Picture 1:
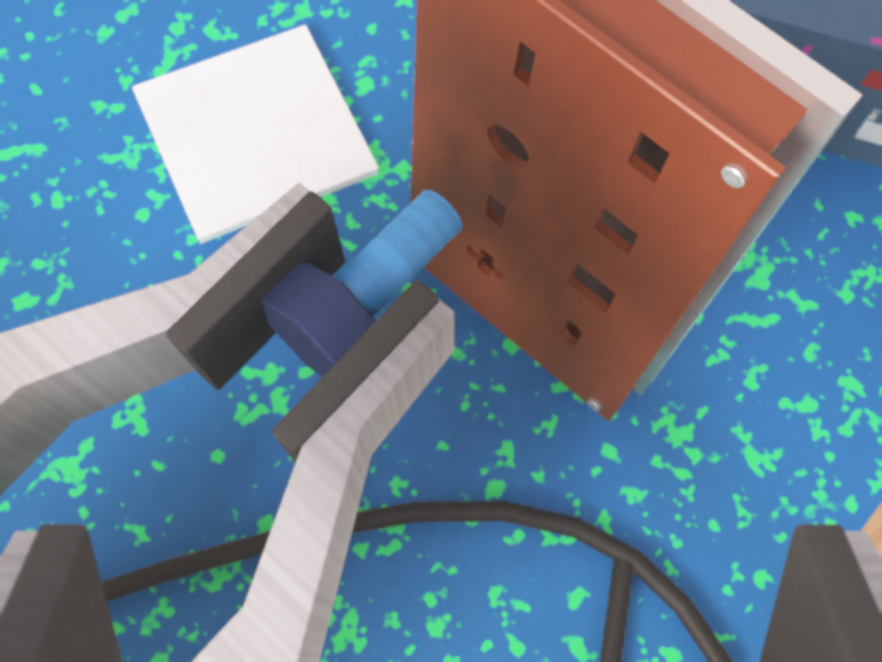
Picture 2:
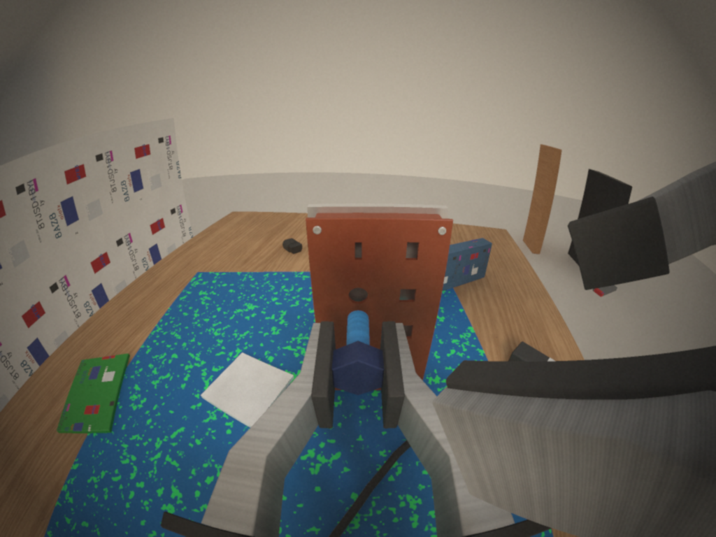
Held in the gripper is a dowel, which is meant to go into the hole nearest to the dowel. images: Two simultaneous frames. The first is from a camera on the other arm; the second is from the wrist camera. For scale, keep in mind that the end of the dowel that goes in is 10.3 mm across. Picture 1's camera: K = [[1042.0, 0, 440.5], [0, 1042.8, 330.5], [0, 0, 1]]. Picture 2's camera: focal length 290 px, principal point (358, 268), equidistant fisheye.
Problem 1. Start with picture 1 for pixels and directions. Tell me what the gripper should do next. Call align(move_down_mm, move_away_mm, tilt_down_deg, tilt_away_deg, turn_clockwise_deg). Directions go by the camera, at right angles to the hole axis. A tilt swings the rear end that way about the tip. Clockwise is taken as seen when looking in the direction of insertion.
align(0.1, 0.0, 0, 0, 0)

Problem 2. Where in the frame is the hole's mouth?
(507, 146)

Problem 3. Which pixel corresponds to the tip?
(442, 210)

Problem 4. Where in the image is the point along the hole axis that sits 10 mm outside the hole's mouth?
(474, 179)

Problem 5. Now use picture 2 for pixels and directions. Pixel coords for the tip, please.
(358, 318)

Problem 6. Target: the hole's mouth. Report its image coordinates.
(358, 296)

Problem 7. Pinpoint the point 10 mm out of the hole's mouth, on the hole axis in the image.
(358, 307)

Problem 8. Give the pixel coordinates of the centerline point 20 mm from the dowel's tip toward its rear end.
(358, 347)

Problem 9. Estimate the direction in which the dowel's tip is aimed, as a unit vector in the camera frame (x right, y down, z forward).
[0.00, -0.50, 0.87]

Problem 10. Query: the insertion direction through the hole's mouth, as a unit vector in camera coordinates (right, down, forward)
[0.00, -0.49, 0.87]

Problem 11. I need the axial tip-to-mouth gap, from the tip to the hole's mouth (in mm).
19.5

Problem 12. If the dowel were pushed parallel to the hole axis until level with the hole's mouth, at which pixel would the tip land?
(358, 296)

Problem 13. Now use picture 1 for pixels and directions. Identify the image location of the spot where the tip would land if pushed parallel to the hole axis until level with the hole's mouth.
(507, 146)

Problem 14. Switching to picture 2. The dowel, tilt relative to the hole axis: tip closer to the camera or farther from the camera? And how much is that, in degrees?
0°
